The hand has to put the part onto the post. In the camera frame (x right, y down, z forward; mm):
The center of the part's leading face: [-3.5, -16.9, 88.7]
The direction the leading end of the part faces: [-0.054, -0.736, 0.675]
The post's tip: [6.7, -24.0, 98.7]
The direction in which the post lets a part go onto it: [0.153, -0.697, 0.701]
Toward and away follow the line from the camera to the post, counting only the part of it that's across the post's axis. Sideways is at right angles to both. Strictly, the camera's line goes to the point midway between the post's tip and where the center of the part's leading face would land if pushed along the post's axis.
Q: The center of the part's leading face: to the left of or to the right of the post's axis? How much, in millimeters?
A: Left, 8 mm
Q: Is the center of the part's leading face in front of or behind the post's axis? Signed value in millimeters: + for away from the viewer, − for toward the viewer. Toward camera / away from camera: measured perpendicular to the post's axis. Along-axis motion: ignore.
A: 0
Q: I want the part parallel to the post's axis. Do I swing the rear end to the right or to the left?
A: Left
